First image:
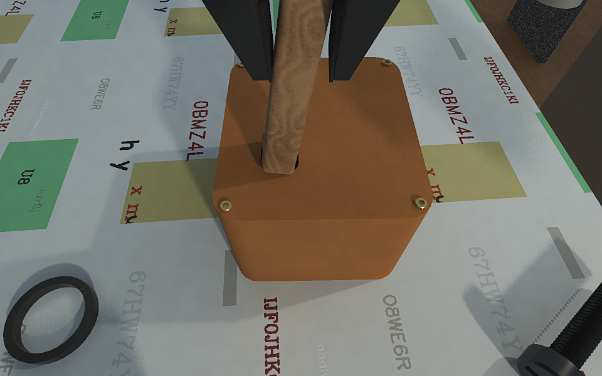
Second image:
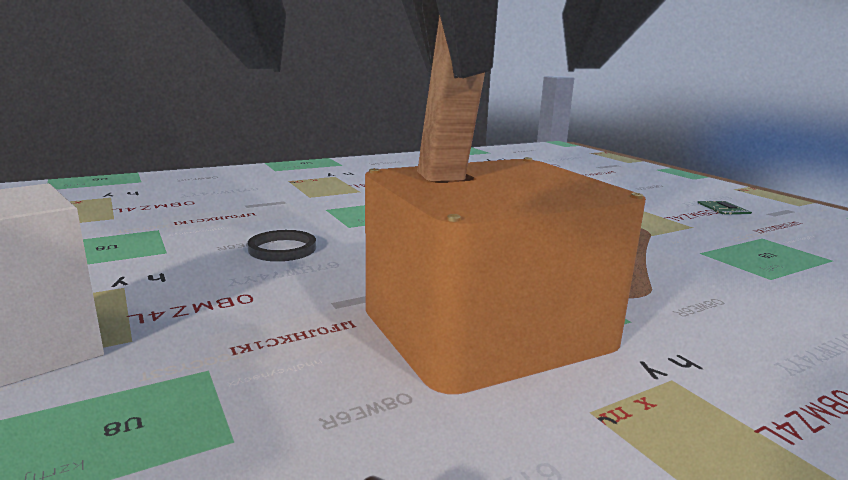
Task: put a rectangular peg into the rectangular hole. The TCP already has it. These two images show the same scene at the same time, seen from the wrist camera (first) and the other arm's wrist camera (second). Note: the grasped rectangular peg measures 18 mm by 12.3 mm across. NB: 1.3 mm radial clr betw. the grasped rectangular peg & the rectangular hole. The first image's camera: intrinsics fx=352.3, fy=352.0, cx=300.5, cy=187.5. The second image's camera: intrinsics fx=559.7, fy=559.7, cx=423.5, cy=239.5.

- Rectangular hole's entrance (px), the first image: (279, 150)
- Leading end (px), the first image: (278, 155)
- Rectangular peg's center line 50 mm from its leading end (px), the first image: (298, 35)
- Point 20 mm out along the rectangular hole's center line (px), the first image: (276, 113)
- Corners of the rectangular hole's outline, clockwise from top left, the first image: (262, 131), (298, 130), (298, 170), (259, 171)
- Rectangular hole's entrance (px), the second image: (449, 177)
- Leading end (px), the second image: (441, 174)
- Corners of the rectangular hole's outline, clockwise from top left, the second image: (419, 175), (462, 172), (480, 179), (435, 183)
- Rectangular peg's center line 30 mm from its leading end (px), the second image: (453, 102)
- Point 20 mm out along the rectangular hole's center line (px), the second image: (451, 128)
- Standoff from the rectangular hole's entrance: 0.14 cm
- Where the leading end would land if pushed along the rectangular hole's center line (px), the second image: (441, 178)
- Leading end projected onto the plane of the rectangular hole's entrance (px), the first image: (278, 157)
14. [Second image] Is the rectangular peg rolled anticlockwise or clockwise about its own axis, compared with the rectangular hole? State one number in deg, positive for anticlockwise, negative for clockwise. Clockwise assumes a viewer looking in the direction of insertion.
-1
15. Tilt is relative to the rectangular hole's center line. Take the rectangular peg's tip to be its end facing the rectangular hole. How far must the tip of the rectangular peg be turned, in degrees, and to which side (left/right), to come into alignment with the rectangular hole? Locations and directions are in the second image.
7 degrees, right
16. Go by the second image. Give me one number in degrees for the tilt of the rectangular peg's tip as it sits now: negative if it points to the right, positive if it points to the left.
+7°
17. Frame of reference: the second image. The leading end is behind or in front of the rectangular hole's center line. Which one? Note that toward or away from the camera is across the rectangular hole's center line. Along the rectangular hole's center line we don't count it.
In front
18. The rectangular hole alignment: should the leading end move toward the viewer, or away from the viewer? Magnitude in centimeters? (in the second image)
Away, 0.15 cm
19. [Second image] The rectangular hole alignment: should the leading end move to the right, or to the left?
Right
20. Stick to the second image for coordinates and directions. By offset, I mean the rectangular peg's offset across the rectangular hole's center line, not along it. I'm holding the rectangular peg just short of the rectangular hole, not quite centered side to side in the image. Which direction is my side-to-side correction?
Rightward.
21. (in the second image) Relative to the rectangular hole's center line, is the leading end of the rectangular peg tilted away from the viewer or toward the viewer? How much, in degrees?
Away, 7 degrees
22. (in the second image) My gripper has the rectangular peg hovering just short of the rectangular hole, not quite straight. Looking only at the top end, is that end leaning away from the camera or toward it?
Toward the camera.
